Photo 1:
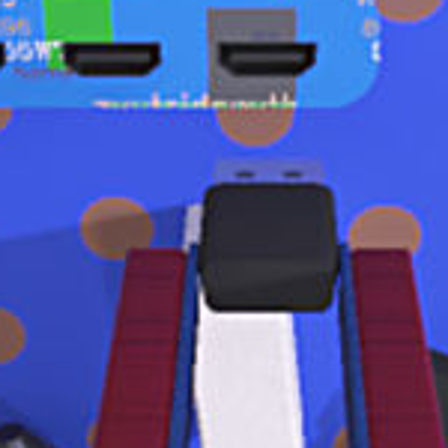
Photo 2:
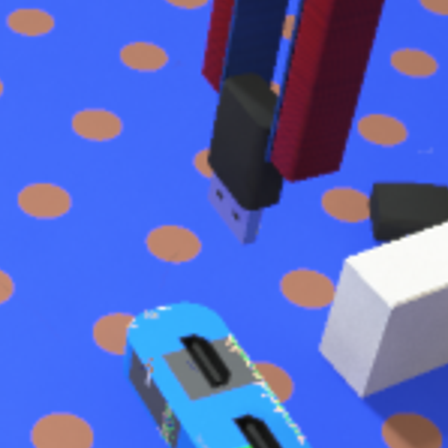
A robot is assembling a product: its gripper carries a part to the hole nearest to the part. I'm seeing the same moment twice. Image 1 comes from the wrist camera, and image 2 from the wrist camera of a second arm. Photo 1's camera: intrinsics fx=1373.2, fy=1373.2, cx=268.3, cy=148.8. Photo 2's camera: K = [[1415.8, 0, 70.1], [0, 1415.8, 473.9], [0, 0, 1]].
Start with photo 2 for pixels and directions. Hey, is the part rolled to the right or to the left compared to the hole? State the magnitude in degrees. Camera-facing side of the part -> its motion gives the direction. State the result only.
0°
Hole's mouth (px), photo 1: [267, 59]
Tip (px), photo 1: [268, 174]
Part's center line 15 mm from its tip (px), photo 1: [268, 233]
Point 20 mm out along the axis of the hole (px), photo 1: [267, 116]
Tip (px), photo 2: [235, 220]
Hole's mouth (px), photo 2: [207, 359]
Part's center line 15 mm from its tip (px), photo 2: [247, 156]
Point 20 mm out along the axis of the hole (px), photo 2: [221, 289]
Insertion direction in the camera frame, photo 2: [-0.07, 0.63, 0.77]
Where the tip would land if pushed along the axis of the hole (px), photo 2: [206, 359]
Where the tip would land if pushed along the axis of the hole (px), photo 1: [268, 58]
